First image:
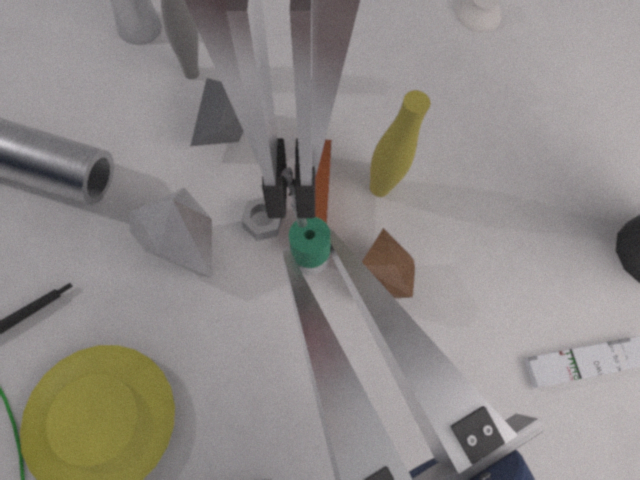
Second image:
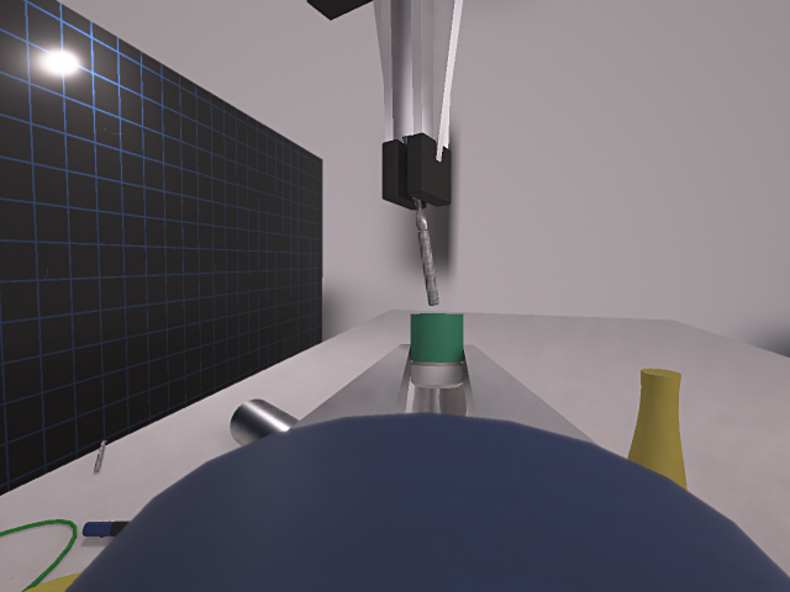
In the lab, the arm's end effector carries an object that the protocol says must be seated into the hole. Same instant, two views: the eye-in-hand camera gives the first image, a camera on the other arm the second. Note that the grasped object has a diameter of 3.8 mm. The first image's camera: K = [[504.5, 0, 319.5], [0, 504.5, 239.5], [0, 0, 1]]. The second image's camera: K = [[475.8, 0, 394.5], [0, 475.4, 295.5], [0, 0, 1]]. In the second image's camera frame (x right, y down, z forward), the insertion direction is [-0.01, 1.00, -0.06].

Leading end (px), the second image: [434, 304]
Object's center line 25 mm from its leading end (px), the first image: [296, 204]
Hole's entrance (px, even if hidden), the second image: [436, 314]
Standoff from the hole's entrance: 3.3 mm

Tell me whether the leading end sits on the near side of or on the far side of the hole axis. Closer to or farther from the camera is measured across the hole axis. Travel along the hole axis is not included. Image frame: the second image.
Far side
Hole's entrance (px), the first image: [309, 234]
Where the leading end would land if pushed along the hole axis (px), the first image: [302, 227]
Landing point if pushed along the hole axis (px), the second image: [434, 314]

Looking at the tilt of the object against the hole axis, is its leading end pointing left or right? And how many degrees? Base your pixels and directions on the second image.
Right, 8.7°

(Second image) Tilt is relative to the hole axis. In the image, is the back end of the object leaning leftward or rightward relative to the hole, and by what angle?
Leftward, 8.7°
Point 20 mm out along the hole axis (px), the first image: [308, 210]
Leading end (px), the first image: [302, 223]

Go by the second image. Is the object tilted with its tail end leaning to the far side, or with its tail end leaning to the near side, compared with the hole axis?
Near side

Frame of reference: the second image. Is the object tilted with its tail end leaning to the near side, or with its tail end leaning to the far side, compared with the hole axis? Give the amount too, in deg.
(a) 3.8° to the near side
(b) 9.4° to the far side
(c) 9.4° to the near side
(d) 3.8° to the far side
c
